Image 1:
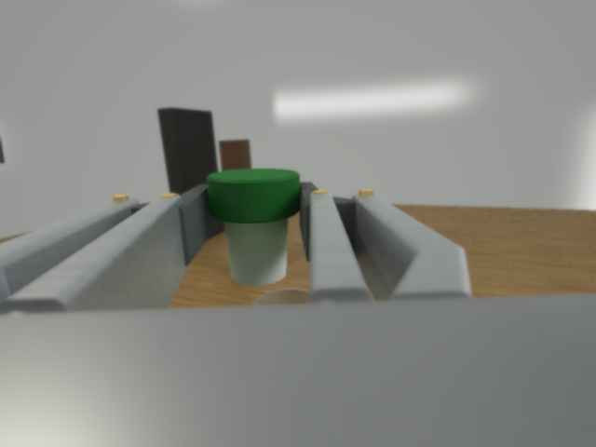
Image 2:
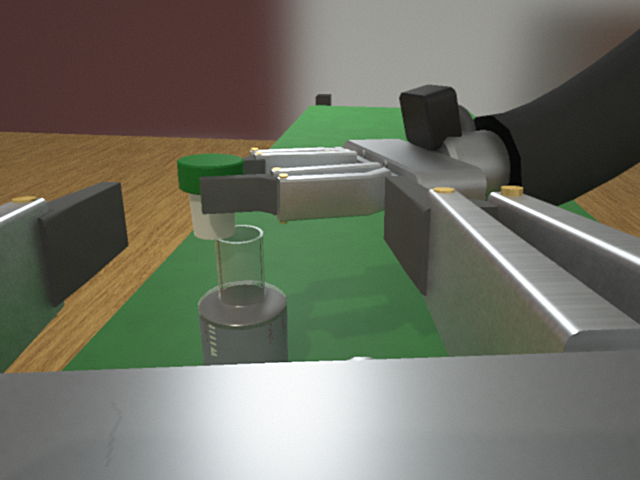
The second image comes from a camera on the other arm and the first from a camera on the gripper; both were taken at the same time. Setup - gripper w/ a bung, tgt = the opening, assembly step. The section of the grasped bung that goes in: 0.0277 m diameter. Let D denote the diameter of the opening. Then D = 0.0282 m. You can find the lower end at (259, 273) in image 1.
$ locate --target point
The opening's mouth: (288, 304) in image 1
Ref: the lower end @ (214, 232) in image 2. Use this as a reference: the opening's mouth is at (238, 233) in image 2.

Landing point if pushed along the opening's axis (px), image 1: (260, 288)
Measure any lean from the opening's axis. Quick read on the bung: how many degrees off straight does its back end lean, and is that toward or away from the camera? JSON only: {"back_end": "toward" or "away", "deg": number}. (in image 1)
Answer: {"back_end": "toward", "deg": 2}
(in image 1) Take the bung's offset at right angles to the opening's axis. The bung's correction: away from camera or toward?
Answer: Toward the camera.
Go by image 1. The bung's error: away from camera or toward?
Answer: Away from the camera.
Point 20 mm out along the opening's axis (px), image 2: (237, 205)
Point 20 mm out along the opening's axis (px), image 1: (285, 260)
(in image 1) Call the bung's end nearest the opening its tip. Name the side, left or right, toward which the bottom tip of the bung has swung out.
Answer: left
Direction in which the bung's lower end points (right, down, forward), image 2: [-0.02, 0.93, 0.36]
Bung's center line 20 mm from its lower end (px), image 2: (212, 201)
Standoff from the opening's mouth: 0.8 cm
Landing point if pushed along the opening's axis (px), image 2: (215, 244)
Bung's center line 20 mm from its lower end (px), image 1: (256, 231)
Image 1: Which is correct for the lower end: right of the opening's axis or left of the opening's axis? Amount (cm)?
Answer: 1.2 cm left
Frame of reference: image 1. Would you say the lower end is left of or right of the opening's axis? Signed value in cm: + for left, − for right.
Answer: 1.2
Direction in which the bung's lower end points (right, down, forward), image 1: [0.01, 0.96, 0.28]
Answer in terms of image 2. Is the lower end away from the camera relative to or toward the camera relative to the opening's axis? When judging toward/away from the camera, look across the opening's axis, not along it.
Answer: Toward
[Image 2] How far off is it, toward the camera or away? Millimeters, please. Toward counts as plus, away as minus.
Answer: +15 mm
